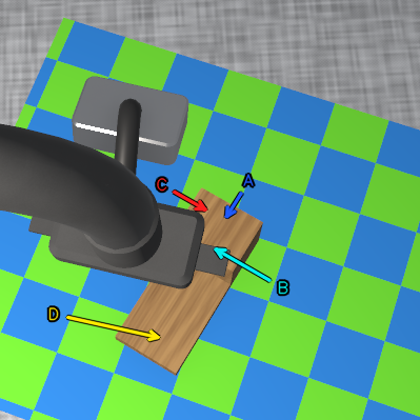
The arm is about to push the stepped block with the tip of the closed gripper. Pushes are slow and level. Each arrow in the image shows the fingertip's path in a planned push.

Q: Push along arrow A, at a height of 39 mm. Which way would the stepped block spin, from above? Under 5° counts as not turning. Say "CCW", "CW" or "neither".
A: neither
